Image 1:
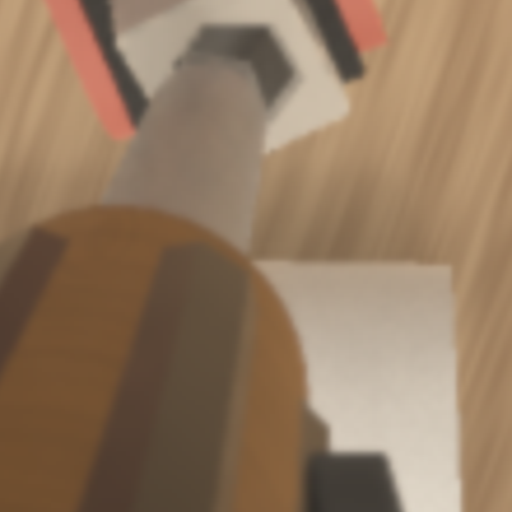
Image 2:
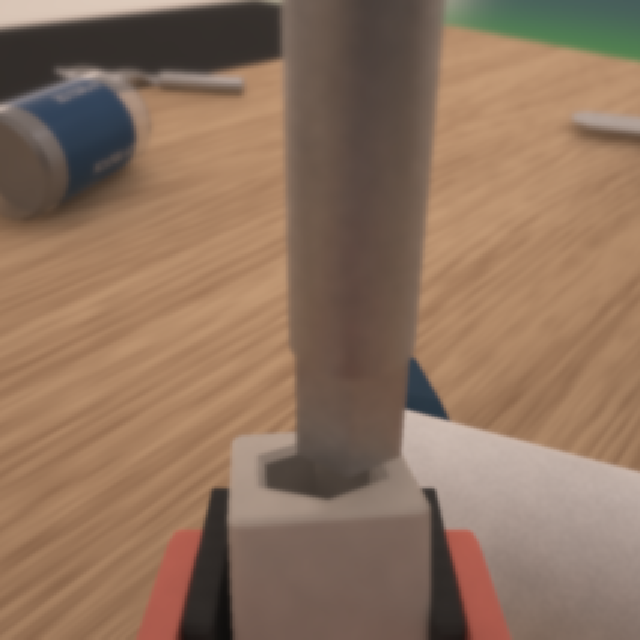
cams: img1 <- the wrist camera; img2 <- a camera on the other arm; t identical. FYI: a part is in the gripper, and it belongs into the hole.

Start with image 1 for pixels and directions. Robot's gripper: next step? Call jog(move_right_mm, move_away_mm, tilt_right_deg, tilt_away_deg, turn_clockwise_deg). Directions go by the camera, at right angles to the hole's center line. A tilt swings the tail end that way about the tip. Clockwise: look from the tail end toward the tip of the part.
jog(2.3, -0.7, 5, 21, -8)
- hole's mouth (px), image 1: (234, 77)
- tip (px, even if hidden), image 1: (213, 103)
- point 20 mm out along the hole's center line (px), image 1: (267, 204)
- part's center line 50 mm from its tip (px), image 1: (170, 237)
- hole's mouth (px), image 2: (320, 466)
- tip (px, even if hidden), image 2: (348, 438)
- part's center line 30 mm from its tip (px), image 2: (360, 71)
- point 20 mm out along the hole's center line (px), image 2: (314, 221)
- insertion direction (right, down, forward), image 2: [0.02, 0.99, 0.14]
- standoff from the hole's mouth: 0.002 m
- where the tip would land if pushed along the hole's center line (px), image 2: (348, 463)
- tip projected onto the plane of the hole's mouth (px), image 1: (210, 90)
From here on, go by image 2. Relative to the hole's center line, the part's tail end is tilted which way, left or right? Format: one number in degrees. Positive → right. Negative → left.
2
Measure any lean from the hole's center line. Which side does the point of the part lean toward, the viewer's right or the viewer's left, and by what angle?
The viewer's left, 2°
